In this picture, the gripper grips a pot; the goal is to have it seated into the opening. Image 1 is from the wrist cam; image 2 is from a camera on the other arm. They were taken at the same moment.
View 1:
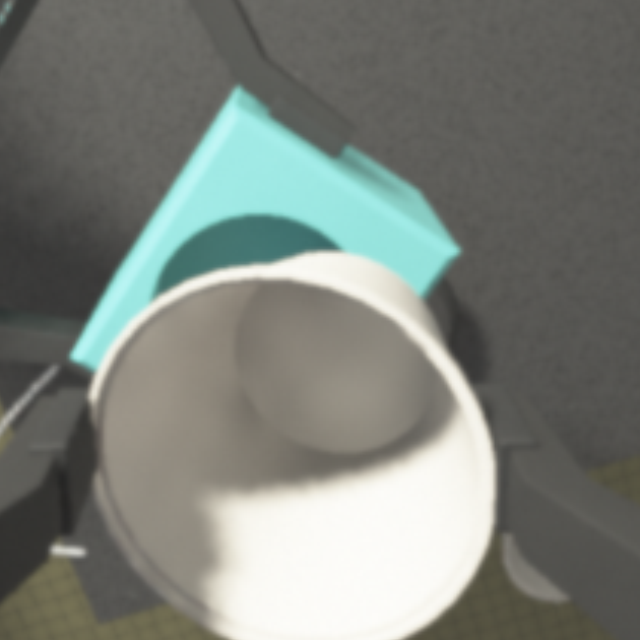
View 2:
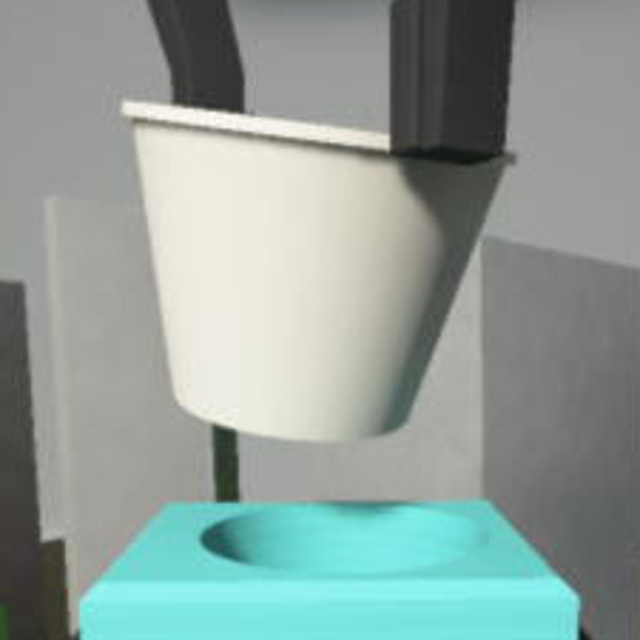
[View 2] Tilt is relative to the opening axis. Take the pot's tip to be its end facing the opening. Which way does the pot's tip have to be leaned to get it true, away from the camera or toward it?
Toward

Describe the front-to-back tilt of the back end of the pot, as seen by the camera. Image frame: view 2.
Leaning toward the camera

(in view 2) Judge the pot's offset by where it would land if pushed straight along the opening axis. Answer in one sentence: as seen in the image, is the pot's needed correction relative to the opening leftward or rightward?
Its needed correction is rightward.

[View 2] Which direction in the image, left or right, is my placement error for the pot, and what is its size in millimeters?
Left, 10 mm

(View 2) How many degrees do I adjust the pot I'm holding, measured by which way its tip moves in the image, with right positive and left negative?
7°

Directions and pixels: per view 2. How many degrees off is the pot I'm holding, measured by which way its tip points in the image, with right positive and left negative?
-7°

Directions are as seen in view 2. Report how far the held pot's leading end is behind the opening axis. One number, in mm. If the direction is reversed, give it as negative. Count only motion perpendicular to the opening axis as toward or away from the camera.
14

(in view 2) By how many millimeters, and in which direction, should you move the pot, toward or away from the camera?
14 mm toward the camera

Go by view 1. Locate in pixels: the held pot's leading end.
(334, 356)

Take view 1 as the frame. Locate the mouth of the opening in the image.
(259, 320)

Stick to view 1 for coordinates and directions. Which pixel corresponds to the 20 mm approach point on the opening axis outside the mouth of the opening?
(257, 352)

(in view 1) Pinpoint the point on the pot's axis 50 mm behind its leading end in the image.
(280, 469)

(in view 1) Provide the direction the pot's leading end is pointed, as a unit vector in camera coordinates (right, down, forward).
[0.24, -0.23, 0.94]

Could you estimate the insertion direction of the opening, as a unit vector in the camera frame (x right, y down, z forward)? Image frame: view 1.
[0.00, -0.24, 0.97]

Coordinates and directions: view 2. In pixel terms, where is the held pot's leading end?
(292, 400)

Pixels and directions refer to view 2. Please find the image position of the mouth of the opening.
(343, 532)

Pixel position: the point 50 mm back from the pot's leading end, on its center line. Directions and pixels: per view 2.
(321, 133)

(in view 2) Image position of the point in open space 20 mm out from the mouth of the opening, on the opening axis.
(342, 426)

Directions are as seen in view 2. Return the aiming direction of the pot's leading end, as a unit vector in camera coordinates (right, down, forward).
[-0.12, 0.93, 0.35]

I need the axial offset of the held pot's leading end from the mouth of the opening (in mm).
24 mm

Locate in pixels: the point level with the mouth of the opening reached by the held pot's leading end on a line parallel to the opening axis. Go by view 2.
(294, 517)

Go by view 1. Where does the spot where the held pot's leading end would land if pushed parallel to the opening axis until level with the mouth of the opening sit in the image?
(328, 317)
